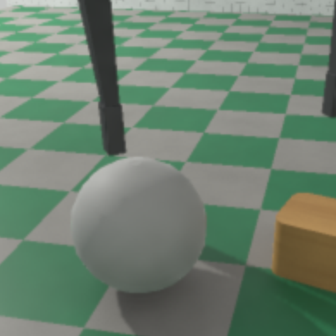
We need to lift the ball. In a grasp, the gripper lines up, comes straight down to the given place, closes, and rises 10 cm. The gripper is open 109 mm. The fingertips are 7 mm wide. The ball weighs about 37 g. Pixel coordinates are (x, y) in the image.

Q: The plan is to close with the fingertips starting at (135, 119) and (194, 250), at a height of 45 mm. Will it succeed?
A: No.
